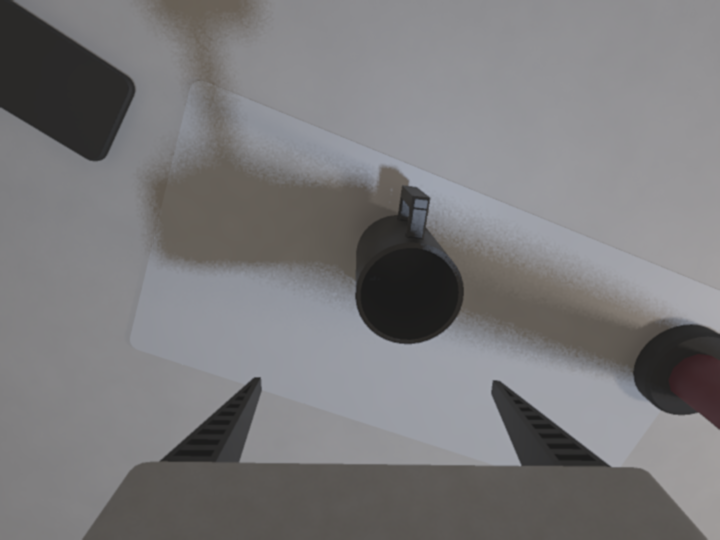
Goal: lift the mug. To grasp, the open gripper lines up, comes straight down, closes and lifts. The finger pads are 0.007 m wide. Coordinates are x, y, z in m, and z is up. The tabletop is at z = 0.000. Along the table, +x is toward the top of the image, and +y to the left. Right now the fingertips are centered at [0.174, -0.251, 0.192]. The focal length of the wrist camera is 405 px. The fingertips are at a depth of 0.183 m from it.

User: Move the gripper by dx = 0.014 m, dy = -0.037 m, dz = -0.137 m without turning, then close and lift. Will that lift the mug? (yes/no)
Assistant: yes

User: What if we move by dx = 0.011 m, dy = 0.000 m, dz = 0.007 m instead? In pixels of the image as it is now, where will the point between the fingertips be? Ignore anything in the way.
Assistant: [377, 373]

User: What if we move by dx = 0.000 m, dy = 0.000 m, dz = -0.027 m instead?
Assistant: [374, 355]

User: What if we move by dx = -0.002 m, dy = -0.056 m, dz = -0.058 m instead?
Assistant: [467, 331]

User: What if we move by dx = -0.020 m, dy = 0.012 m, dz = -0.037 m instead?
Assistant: [352, 377]

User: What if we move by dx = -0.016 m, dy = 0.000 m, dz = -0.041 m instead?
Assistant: [373, 368]

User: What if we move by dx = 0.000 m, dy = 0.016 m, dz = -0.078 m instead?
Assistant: [345, 314]

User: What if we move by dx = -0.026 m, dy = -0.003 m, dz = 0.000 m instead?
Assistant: [382, 433]

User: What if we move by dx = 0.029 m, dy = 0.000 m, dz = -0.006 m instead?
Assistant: [377, 320]
